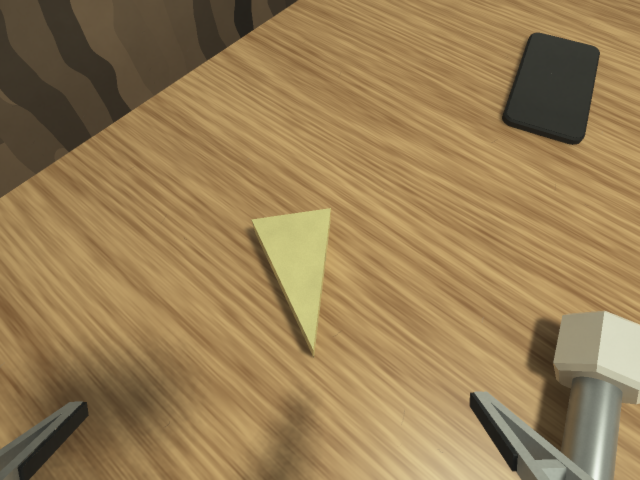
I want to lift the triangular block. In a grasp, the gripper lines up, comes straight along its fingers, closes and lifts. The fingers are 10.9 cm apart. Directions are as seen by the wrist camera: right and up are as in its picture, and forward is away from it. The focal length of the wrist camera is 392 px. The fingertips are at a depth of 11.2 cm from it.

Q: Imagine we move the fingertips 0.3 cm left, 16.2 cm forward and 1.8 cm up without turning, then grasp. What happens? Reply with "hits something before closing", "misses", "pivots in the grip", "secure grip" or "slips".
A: secure grip

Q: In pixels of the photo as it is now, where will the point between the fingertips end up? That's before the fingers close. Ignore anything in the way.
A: [298, 281]

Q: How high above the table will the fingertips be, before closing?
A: 1.1 cm

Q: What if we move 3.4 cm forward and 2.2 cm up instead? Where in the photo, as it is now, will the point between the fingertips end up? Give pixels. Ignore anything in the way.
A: [288, 306]
